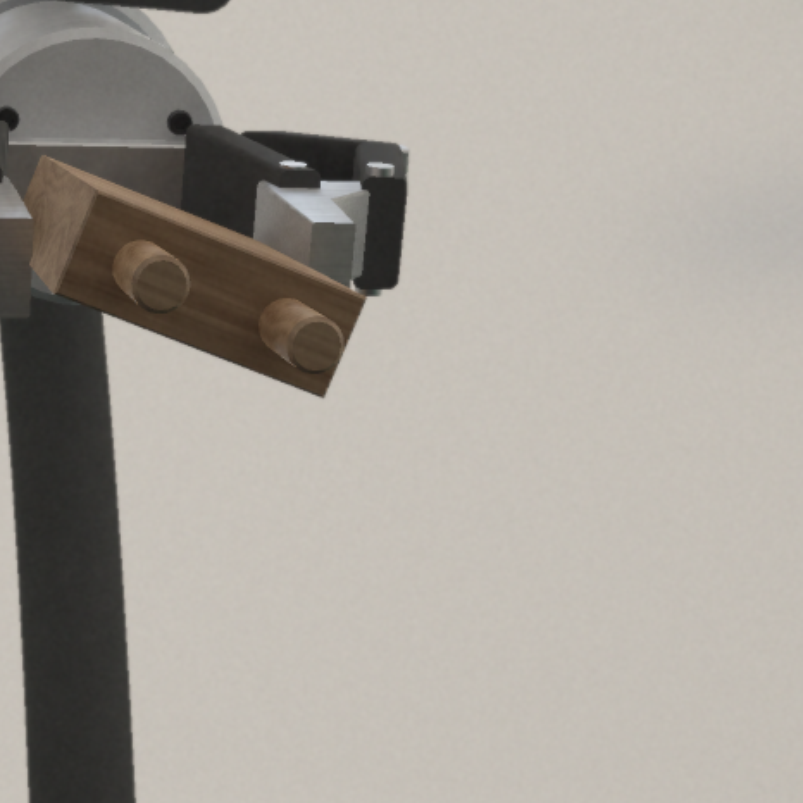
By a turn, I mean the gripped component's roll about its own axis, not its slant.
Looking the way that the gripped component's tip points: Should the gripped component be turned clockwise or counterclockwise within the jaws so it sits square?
Clockwise
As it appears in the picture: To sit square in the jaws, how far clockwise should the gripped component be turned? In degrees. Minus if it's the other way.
-21
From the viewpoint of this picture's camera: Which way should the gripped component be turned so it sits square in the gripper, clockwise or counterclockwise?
Counterclockwise
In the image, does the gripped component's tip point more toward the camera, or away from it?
Toward
